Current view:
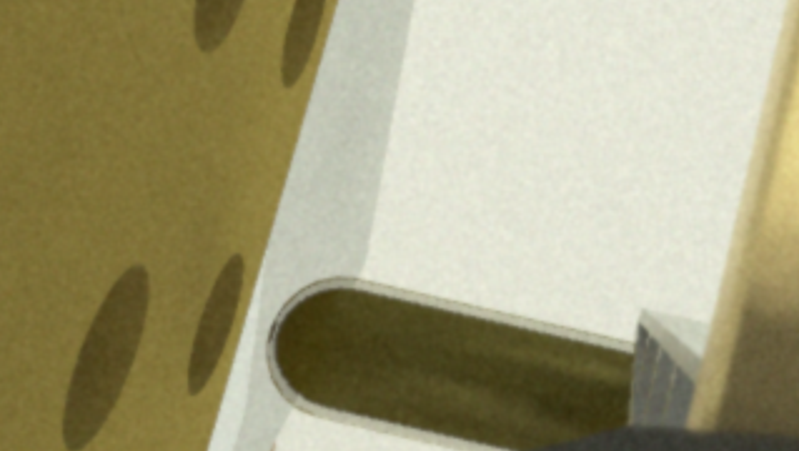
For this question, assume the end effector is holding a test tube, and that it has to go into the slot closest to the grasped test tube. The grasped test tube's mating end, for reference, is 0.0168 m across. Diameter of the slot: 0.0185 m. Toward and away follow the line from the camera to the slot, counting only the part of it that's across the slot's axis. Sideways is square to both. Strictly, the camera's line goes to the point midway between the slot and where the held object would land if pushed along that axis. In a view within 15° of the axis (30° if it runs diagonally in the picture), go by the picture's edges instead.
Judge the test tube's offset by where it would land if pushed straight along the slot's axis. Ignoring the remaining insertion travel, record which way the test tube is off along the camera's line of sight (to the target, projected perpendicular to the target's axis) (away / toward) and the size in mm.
Toward, 11.4 mm

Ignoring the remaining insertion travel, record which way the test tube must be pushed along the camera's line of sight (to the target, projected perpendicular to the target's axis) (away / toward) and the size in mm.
Away, 11.4 mm
